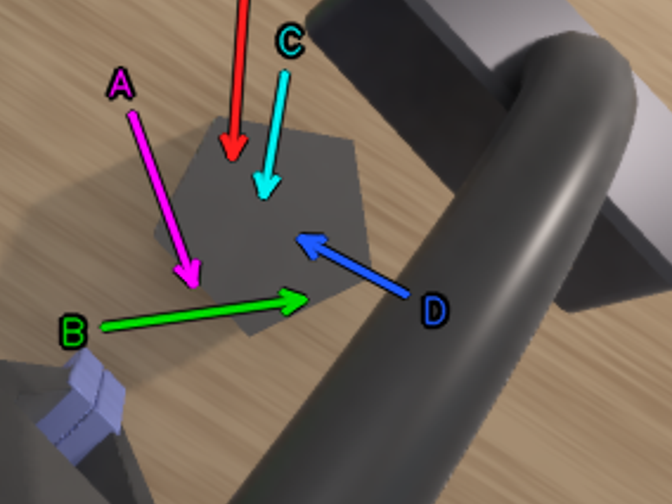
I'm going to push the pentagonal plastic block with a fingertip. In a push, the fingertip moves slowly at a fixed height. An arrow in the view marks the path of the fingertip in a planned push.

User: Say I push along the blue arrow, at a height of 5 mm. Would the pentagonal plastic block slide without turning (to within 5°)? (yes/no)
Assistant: yes
